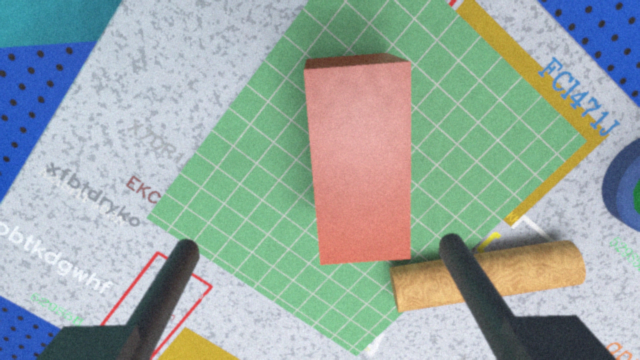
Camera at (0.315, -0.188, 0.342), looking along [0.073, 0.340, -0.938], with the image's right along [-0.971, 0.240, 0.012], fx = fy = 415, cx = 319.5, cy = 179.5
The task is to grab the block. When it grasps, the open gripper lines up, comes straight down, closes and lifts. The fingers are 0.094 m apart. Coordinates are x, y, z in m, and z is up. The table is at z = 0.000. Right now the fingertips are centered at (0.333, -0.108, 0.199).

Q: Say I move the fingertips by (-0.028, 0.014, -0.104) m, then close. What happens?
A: The fingers miss it, and close on air.

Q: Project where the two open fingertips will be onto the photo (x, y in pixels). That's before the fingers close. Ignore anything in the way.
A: (290, 177) and (439, 174)
